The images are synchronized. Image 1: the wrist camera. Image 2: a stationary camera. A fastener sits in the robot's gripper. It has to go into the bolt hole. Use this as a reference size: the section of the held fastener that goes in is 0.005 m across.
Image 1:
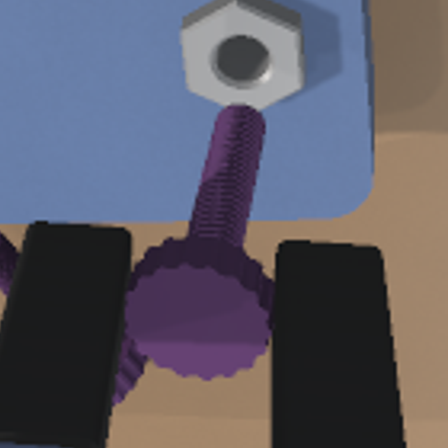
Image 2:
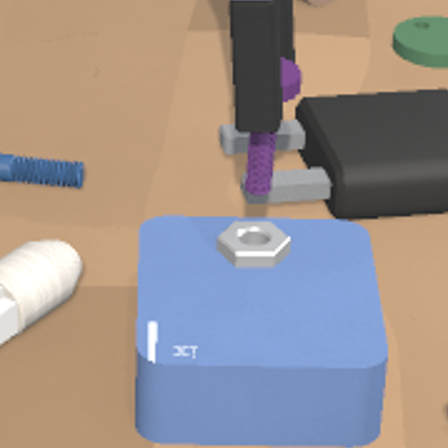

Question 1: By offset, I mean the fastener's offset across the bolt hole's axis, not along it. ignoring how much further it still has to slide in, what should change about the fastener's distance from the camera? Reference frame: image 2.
make it closer
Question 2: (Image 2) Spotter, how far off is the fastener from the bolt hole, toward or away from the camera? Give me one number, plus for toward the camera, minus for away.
-0.8 mm
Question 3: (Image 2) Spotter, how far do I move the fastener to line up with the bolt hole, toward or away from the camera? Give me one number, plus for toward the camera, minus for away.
+0.8 mm
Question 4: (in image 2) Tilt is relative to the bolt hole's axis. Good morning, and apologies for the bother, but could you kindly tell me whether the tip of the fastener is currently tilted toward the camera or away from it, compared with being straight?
Away
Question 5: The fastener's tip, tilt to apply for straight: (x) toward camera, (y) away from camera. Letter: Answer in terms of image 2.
x
